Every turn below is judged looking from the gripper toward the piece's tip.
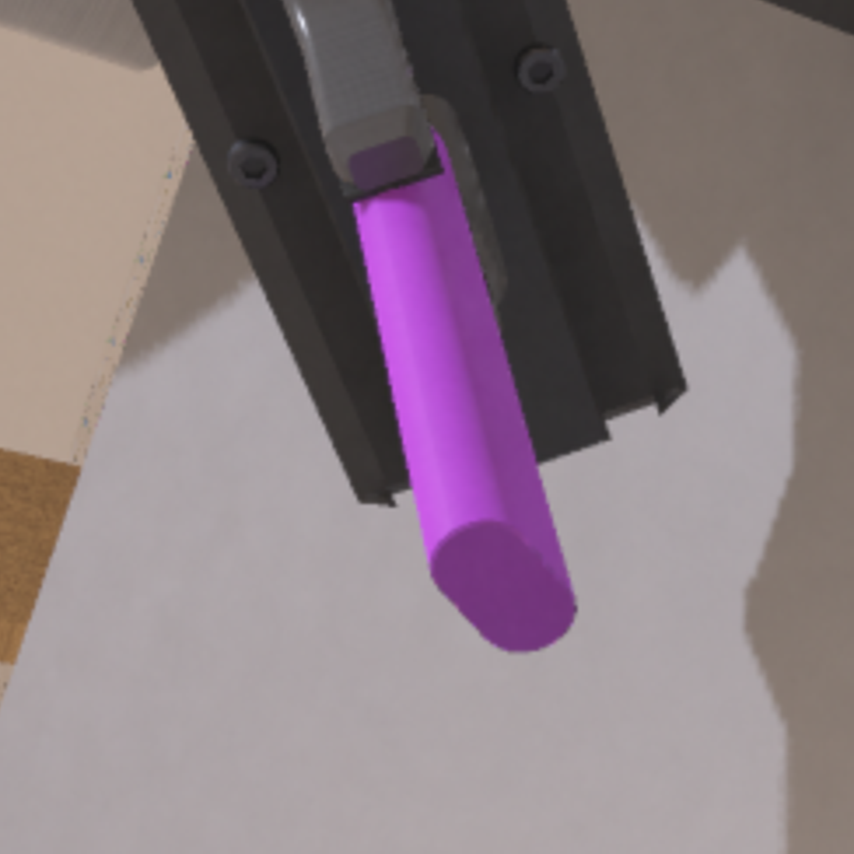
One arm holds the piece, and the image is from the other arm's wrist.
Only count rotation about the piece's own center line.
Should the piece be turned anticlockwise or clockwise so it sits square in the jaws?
anticlockwise
